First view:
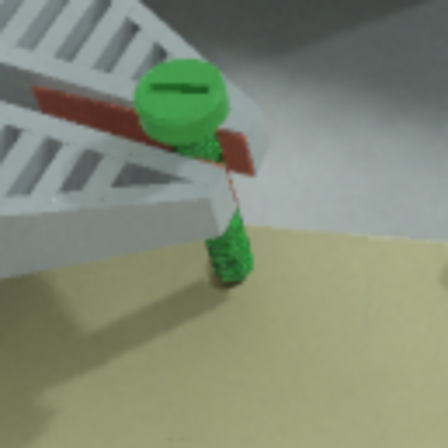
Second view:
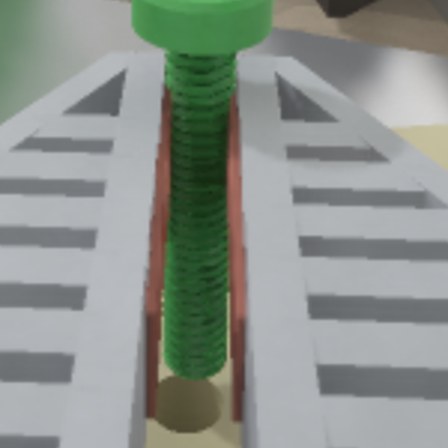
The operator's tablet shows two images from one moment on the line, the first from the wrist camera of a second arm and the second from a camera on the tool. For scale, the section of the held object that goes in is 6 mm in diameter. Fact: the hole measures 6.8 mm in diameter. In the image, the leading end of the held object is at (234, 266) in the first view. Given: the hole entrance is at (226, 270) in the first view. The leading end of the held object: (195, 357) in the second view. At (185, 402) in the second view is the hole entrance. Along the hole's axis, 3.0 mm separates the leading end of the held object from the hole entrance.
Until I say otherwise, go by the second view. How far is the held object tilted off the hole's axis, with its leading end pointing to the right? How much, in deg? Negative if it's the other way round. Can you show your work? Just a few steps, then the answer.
Leading end at (195, 357)
30 mm back along its center line: (200, 65)
If it were straight, that would be at (200, 65)
The difference has a component of 0.0 px to the left
At about 12.28 px/mm, that's 0.0 / 12.28 = 0.0 mm
Its upper end leans asin(0.0 / 30) = 0° that way
Answer: 0

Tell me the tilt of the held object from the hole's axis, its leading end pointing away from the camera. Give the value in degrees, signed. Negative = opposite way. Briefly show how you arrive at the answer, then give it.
Leading end at (195, 357)
30 mm back along its center line: (200, 65)
If it were straight, that would be at (200, 65)
The difference has a component of 0.0 px nearer to the camera
At about 6.14 px/mm, that's 0.0 / 6.14 = 0.0 mm
Its upper end leans asin(0.0 / 30) = 0° that way
Answer: 0

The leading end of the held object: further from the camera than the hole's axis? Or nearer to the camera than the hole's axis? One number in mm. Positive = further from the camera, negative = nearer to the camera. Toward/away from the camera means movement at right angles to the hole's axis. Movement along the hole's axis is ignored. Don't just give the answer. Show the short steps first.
The second view: leading end at (195, 357), hole at (185, 402)
The first view: leading end at (234, 266), hole at (226, 270)
Let g be the gap along the axis, d the offset away from the second view's camera, and s the offset to the right in the second view
s ≈ 0.7 mm
In the second view it looks 3.7 mm out along the axis: 0.7 g + 0.72 d = 3.7
In the first view it looks 0.2 mm out along the axis: 0.61 g - 0.5 d - 0.62 s = 0.2
Solving: g = 2.9 mm, d = 2.3 mm
Answer: +2.3
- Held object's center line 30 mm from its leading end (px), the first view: (191, 131)
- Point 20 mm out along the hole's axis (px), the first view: (198, 186)
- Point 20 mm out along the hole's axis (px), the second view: (189, 216)
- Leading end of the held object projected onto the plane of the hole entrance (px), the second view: (194, 382)
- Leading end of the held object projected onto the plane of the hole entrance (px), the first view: (238, 278)
